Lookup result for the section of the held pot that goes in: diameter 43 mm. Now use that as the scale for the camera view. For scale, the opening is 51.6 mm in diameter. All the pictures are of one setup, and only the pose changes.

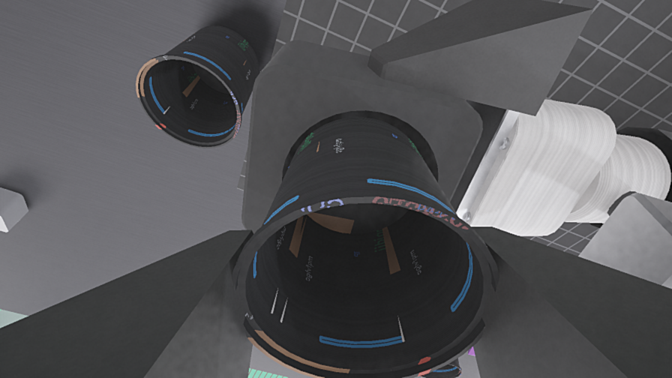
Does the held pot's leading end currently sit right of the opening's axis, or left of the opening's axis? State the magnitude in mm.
1.0 mm left

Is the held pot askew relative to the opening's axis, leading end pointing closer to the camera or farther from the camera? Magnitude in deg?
1 deg farther

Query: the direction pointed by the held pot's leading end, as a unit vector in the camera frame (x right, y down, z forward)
[0.02, -0.52, 0.86]

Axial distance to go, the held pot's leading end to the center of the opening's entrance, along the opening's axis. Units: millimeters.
2.3 mm

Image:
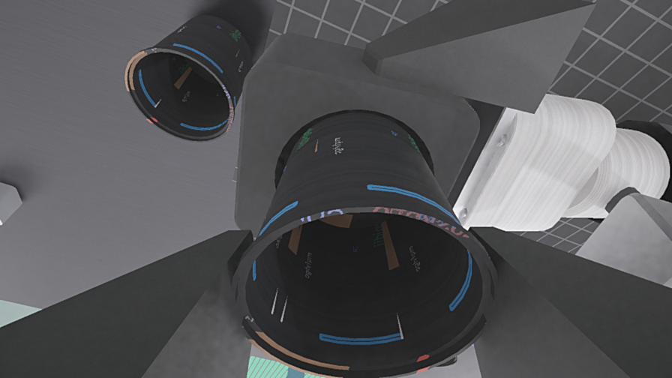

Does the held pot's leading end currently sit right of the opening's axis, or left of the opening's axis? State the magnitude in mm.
0.4 mm right

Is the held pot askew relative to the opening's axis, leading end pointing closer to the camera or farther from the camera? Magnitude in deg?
0 deg

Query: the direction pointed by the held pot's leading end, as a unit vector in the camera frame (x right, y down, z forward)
[0.01, -0.56, 0.83]

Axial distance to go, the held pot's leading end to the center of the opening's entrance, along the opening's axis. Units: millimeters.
0.3 mm

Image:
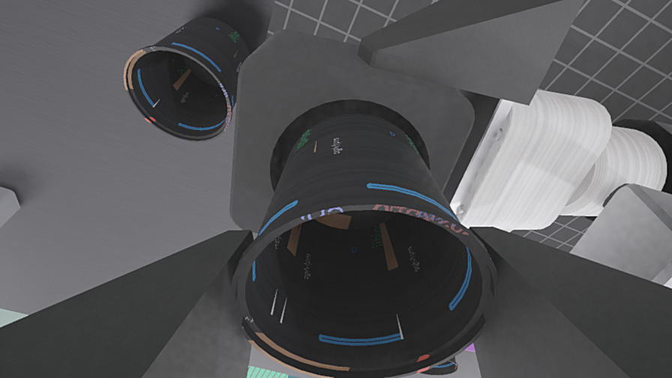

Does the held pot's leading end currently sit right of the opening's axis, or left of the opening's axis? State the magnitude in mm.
1.2 mm right

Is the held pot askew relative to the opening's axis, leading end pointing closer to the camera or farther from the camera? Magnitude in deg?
1 deg closer

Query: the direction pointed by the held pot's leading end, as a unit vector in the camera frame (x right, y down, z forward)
[0.00, -0.55, 0.83]

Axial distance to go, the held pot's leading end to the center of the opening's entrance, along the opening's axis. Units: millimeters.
1.5 mm

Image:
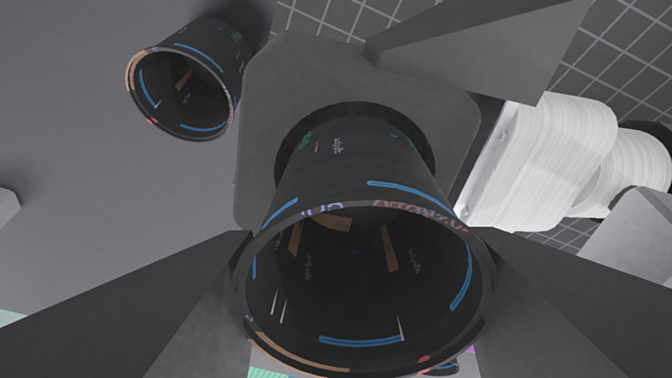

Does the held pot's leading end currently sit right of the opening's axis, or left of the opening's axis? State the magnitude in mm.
0.0 mm

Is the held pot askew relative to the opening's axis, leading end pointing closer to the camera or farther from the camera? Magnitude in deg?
0 deg

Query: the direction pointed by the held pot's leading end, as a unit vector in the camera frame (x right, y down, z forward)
[0.01, -0.53, 0.85]

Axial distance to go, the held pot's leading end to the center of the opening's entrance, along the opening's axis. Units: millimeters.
0.2 mm

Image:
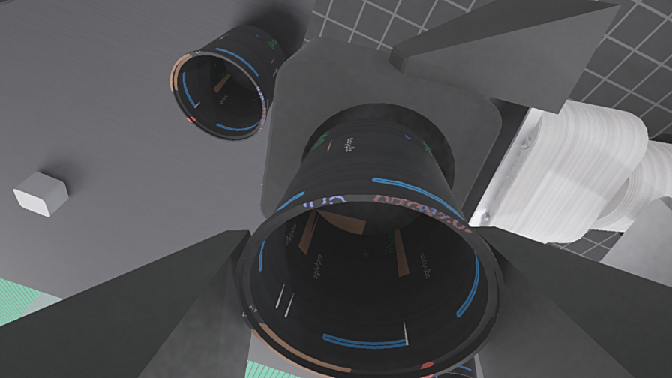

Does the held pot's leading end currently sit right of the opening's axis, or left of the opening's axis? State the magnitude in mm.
2.1 mm left

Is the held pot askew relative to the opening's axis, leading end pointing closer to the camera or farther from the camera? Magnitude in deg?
0 deg

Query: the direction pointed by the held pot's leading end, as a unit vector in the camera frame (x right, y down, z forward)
[0.10, -0.51, 0.86]

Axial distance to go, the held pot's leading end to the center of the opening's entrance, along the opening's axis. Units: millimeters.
5.5 mm

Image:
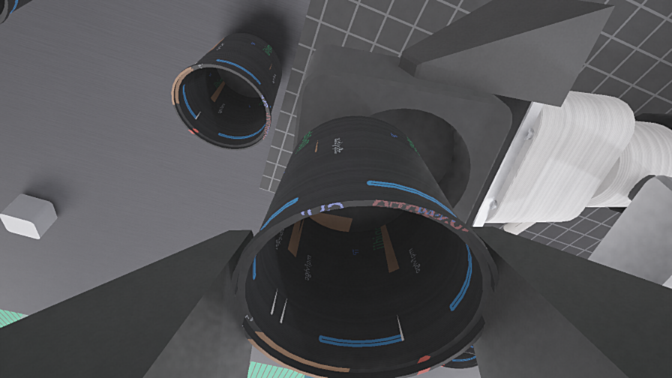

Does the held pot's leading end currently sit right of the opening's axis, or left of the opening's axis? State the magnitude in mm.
14.0 mm left

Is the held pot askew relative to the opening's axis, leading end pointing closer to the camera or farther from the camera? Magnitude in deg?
0 deg

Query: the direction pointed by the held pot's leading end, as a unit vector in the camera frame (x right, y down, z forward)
[0.01, -0.53, 0.85]

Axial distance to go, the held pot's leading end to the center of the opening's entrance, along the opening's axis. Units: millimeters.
10.9 mm

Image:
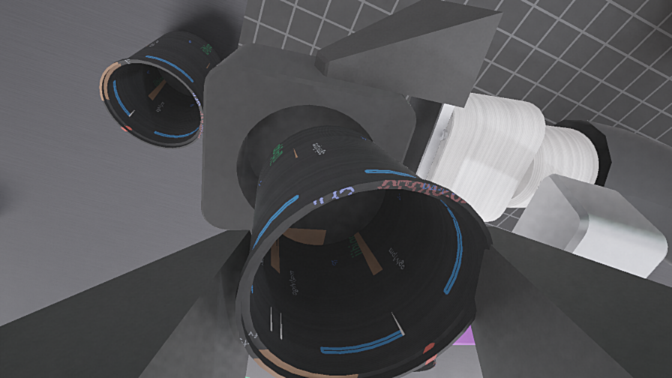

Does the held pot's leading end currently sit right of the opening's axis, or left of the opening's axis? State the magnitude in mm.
5.4 mm right

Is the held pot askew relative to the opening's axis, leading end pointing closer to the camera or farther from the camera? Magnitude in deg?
5 deg farther

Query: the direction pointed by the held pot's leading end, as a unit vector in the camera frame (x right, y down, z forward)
[-0.21, -0.43, 0.88]

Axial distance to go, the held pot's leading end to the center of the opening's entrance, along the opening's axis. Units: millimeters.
13.6 mm

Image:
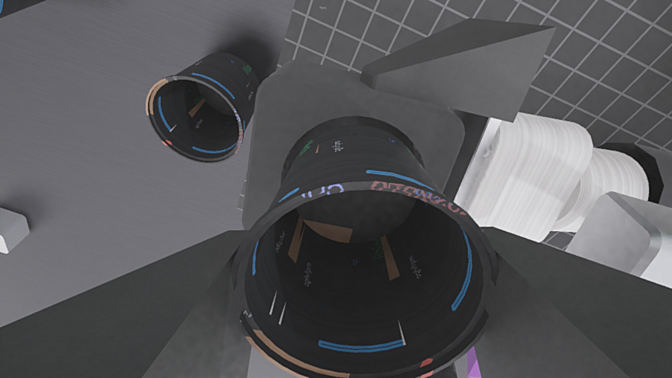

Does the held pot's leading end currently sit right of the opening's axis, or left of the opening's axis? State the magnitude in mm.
0.3 mm right

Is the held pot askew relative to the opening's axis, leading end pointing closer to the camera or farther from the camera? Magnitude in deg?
0 deg

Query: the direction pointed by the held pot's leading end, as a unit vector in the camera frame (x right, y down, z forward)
[0.01, -0.44, 0.90]

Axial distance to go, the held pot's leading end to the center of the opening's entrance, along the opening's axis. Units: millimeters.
9.4 mm
